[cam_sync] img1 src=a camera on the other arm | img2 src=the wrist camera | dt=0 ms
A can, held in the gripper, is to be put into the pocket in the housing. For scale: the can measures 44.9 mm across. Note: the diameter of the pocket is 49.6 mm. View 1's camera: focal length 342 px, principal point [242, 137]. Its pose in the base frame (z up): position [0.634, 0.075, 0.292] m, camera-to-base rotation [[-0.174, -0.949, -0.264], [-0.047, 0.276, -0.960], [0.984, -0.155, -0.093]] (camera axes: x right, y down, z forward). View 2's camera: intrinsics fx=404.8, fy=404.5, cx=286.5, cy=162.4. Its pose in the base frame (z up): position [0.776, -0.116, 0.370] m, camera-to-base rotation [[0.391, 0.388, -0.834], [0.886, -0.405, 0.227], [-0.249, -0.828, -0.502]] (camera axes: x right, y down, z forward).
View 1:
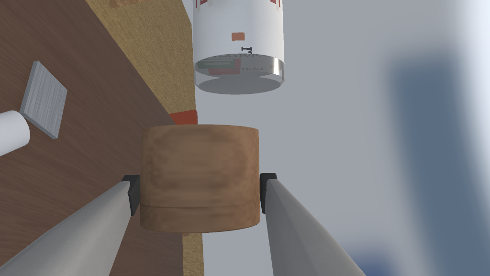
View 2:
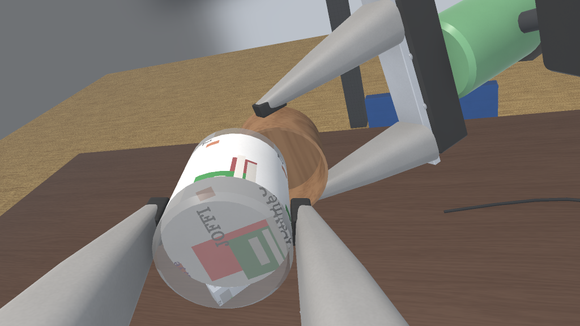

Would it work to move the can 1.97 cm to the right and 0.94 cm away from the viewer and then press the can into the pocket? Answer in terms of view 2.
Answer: Yes. It's already straight, so go ahead.
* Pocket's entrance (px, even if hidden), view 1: [200, 131]
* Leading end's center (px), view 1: [239, 86]
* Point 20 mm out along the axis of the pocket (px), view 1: [200, 88]
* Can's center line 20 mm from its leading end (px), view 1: [238, 47]
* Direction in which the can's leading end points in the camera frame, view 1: [0.02, 1.00, -0.07]
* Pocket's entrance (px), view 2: [278, 174]
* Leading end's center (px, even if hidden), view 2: [238, 172]
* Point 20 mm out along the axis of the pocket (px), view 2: [278, 192]
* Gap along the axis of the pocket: 2.37 cm
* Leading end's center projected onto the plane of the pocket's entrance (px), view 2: [242, 153]
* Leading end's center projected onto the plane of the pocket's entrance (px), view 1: [240, 134]
